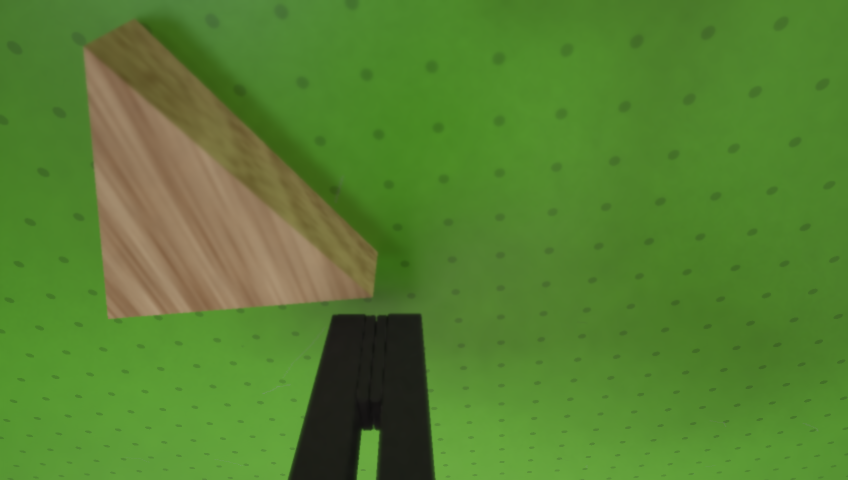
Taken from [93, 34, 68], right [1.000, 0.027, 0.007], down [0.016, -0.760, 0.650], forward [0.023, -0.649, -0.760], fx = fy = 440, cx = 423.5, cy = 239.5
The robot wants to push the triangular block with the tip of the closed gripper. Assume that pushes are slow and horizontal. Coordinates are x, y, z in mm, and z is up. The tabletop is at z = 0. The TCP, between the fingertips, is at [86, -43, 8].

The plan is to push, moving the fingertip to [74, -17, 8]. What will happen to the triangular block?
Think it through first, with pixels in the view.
The push goes from [378, 330] to [305, 238].
In the view, it goes mostly up.
The center of mass is at [213, 222]. Projected to the push's height, it's at [209, 229].
The push's line passes right of the center of mass.
Pushing up, right of the center of mass, turns it counterclockwise.
Answer: It slides, and turns counterclockwise by about 25° (seen from above).

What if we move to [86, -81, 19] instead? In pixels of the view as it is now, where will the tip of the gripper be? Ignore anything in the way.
[381, 455]
